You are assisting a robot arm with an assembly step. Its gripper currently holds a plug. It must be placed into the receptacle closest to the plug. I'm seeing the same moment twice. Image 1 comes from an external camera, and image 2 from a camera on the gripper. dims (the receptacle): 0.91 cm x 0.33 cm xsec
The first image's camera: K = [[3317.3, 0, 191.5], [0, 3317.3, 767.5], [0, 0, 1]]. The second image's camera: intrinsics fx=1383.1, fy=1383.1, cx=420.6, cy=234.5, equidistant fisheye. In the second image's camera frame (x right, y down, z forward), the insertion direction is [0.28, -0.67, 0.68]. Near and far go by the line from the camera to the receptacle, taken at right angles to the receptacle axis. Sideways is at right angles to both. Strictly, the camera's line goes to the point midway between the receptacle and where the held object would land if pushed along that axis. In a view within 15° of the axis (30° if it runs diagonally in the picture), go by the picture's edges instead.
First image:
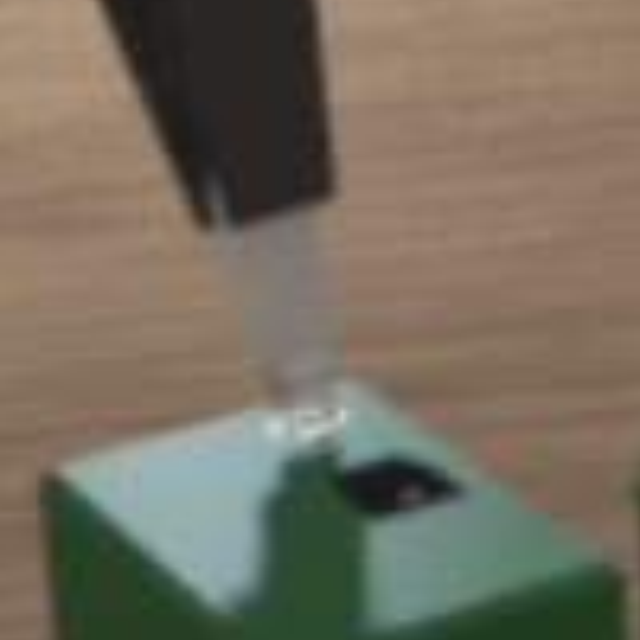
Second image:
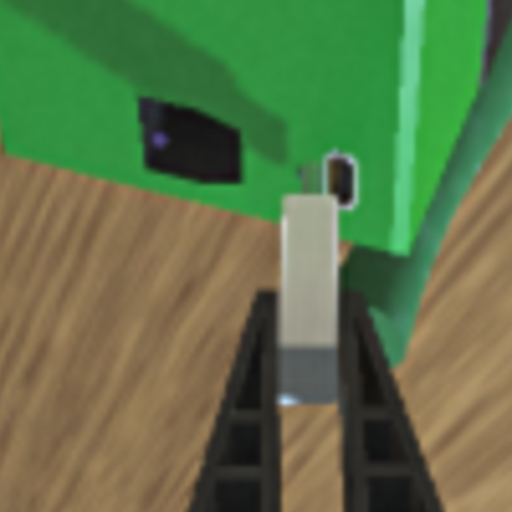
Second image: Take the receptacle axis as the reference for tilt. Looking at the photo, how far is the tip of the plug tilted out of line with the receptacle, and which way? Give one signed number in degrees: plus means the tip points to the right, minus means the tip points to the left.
-18°

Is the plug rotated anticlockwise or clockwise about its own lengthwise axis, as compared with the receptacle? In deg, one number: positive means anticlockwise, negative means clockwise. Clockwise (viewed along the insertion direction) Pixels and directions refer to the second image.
0

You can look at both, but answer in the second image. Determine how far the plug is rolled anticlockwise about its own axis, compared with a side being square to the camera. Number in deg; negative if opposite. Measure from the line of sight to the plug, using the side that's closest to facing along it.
+1

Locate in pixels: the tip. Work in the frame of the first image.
(305, 408)

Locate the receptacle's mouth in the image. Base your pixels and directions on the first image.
(308, 422)

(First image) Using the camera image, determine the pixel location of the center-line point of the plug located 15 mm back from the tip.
(279, 288)

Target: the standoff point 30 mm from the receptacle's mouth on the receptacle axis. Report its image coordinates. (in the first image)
(295, 194)

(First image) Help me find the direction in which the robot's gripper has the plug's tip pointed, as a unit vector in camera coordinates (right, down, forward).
[0.22, 0.94, 0.25]

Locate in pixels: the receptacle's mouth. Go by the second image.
(340, 181)

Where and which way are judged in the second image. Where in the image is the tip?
(312, 185)

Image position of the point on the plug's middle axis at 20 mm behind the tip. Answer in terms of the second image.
(309, 304)

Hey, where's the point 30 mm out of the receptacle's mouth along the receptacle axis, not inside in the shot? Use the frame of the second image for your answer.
(254, 354)

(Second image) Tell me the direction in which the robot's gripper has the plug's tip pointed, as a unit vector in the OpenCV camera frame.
[-0.04, -0.71, 0.70]

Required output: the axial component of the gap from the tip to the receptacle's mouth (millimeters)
3

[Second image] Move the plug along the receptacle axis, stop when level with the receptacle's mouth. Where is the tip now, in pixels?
(321, 167)

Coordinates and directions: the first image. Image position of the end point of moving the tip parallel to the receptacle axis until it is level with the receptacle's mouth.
(307, 433)

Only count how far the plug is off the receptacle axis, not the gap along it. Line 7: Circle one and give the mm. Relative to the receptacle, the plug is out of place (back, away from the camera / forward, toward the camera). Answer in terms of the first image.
Forward, toward the camera, 3 mm

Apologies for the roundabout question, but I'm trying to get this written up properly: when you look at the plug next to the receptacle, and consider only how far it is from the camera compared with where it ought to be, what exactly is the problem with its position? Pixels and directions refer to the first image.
It's too close to the camera
